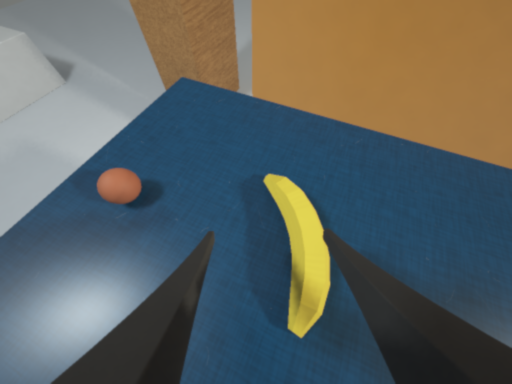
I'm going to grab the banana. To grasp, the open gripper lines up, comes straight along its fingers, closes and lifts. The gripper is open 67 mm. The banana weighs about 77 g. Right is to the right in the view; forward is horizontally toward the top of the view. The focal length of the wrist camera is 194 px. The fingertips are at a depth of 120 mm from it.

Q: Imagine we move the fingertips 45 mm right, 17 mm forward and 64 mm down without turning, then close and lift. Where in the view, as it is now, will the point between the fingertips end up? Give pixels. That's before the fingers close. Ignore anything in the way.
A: [311, 238]

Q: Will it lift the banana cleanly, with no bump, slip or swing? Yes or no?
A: Yes

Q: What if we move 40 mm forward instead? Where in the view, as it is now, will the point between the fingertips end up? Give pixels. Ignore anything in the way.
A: [267, 179]

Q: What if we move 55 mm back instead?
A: [273, 348]

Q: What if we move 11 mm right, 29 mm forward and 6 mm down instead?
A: [282, 198]

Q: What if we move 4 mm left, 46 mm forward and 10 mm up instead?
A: [262, 164]

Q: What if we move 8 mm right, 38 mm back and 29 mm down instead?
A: [281, 305]

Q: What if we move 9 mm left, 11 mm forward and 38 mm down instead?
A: [254, 235]

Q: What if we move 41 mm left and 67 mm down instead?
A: [219, 257]

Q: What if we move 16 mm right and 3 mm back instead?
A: [295, 238]
